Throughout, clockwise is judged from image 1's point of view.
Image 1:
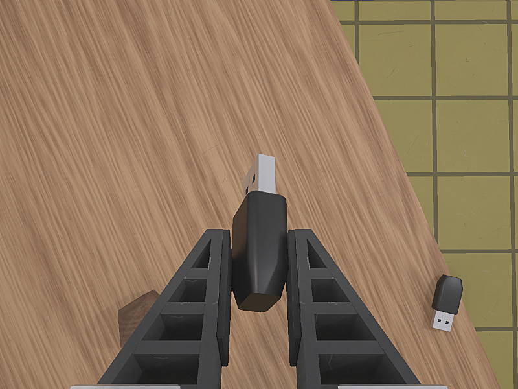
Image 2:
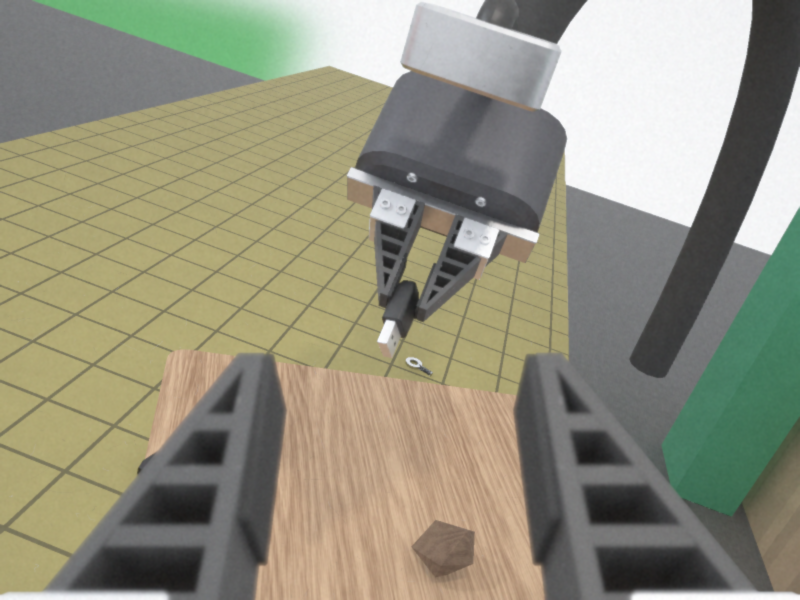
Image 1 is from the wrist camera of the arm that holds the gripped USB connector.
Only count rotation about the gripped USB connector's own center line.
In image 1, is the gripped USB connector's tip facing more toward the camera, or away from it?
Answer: Away
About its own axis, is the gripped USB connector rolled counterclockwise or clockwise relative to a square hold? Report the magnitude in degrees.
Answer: Clockwise, 19.4°
